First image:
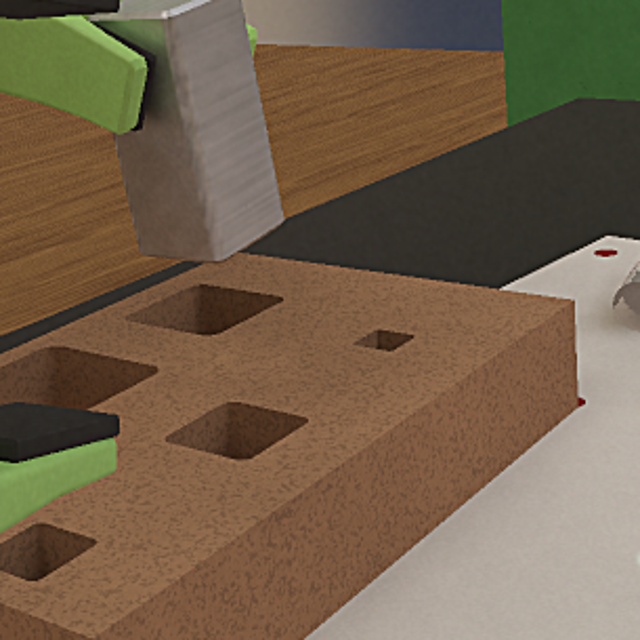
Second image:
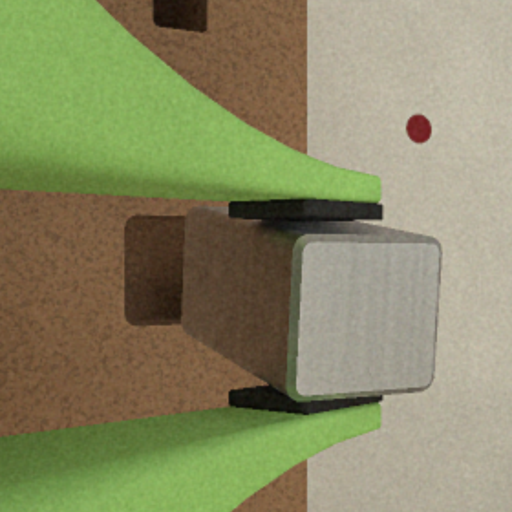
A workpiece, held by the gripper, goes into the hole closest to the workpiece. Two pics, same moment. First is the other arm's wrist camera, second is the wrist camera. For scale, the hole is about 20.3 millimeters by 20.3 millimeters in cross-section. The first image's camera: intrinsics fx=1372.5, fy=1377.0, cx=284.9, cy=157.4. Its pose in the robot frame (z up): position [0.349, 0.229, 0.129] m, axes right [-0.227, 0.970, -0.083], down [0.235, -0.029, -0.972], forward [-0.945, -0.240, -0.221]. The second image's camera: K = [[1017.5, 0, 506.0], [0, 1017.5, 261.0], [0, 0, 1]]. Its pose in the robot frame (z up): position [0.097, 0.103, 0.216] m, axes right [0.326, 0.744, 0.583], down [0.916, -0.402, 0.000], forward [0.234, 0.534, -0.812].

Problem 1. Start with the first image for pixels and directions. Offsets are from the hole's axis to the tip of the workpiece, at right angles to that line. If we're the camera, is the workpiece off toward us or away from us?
away from us
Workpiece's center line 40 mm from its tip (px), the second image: (354, 311)
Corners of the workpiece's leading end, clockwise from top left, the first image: (142, 255), (206, 217), (283, 223), (220, 264)

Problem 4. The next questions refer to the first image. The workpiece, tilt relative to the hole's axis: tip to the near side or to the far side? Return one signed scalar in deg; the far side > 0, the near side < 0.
4.0

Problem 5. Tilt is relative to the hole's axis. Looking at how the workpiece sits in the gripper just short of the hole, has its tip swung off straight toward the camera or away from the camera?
Its tip has swung 4.0° away from the camera.
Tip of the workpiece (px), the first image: (213, 239)
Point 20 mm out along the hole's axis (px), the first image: (226, 326)
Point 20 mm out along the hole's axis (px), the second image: (218, 271)
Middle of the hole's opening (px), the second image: (180, 270)

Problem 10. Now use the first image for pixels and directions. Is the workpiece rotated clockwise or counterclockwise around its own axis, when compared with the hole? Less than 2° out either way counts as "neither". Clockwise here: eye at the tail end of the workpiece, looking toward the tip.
neither
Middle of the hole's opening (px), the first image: (237, 429)
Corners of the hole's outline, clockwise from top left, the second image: (124, 214), (233, 217), (233, 322), (124, 326)
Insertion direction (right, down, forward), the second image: [-0.58, 0.00, 0.81]

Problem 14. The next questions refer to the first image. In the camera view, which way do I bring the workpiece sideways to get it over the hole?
To the right

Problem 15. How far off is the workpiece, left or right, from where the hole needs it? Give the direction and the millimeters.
0.9 mm left
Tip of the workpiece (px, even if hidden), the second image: (245, 270)
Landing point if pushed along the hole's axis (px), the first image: (231, 427)
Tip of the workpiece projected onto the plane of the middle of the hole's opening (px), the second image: (172, 269)

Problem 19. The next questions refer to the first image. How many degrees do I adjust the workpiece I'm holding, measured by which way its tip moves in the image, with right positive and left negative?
-6.0°
